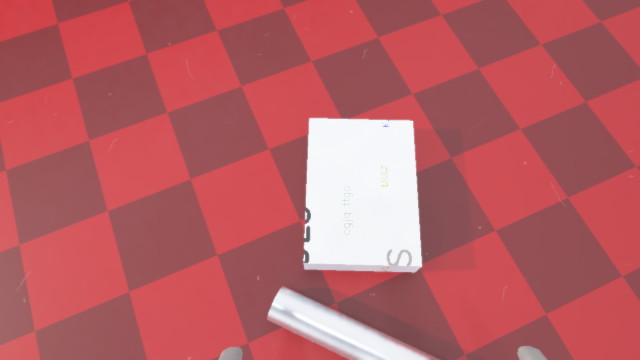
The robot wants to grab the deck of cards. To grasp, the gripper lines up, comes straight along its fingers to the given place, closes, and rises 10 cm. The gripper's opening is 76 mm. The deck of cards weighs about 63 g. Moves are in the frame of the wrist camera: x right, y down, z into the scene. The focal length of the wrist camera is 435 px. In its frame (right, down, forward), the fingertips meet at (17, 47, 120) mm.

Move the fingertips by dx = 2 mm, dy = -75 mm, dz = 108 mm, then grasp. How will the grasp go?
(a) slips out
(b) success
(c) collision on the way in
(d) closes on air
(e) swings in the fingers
d

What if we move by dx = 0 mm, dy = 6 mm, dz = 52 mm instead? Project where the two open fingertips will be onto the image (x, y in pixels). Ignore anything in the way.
(265, 315) and (457, 315)
